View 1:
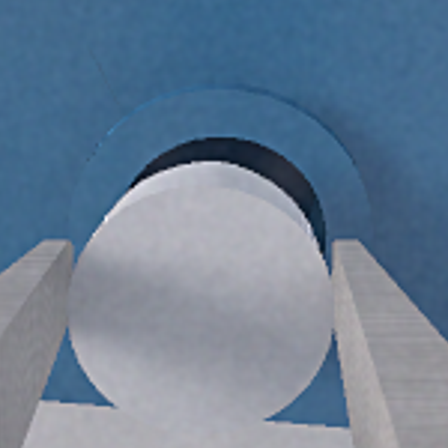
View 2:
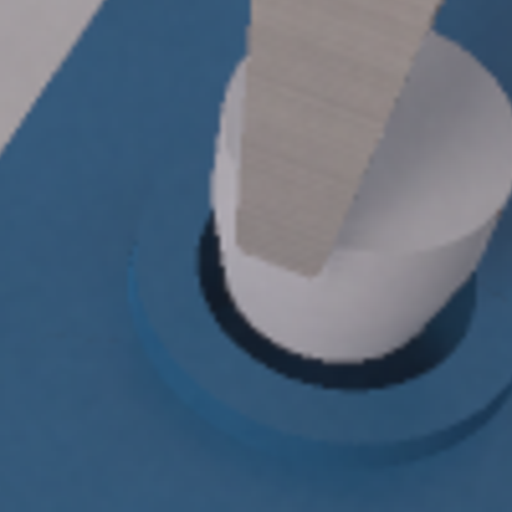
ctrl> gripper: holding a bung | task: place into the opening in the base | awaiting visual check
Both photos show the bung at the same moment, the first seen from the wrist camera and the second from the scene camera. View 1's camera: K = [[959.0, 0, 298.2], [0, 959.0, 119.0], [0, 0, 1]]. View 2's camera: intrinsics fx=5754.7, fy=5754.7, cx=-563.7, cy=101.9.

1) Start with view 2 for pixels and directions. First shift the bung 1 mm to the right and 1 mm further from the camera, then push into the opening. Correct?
Yes. It's already straight, so go ahead.
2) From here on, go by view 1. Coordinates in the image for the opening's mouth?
[221, 238]
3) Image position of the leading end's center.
[211, 238]
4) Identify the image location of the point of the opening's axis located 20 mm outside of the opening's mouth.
[215, 300]
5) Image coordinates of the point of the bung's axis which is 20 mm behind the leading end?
[203, 301]
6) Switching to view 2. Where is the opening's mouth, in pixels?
[337, 274]
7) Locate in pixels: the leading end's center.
[330, 273]
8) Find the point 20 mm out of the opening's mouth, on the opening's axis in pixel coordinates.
[372, 153]
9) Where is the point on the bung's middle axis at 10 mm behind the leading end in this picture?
[347, 213]
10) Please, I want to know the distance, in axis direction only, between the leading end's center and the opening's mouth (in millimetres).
1 mm
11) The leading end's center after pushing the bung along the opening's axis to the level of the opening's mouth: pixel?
[328, 282]
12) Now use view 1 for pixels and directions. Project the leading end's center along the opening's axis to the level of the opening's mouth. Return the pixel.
[211, 235]
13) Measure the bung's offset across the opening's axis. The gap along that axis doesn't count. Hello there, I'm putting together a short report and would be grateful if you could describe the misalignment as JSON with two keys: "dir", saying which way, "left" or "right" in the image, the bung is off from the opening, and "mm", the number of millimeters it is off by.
{"dir": "left", "mm": 1}
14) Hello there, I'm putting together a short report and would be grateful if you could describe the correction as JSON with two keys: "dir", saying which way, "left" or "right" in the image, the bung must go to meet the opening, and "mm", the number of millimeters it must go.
{"dir": "right", "mm": 1}
